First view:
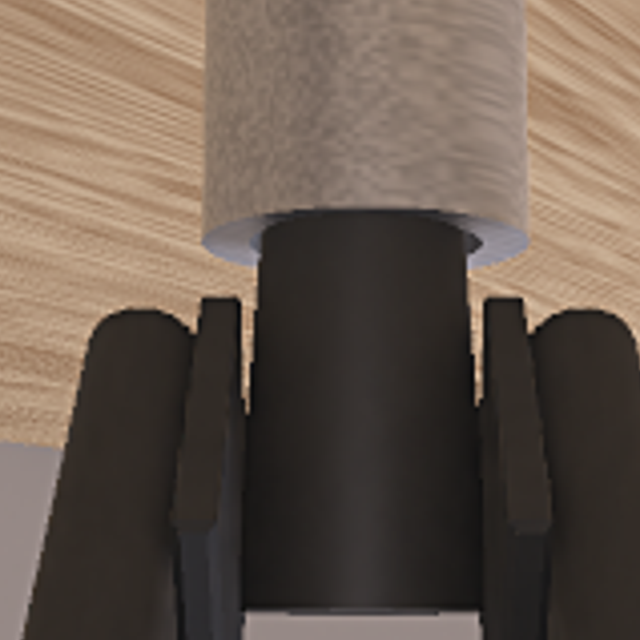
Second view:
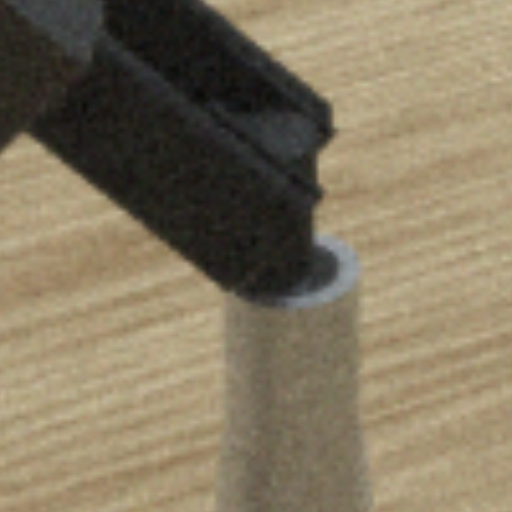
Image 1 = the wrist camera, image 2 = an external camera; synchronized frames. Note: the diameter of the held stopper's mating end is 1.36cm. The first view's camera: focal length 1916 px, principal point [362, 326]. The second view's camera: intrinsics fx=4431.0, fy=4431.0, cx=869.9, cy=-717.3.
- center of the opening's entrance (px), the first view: [365, 244]
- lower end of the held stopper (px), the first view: [362, 236]
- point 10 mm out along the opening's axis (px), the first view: [365, 407]
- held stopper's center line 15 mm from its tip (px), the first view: [362, 488]
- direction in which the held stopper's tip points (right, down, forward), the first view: [0.00, -0.98, 0.17]
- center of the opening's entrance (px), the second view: [291, 268]
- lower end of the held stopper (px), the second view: [269, 268]
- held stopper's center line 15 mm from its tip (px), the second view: [268, 178]
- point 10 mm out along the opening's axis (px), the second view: [290, 209]
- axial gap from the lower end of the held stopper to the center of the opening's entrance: 0.2 mm
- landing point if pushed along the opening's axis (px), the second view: [269, 269]
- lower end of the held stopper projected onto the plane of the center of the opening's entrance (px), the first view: [362, 233]
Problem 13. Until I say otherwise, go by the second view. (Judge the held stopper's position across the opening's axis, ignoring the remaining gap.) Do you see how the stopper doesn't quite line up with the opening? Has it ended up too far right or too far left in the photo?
It's ended up too far left.
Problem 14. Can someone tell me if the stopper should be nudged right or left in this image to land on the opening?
It should be nudged right.
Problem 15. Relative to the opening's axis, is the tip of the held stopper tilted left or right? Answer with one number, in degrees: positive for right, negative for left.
0.0
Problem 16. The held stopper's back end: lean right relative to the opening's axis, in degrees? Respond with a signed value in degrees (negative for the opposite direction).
0.0
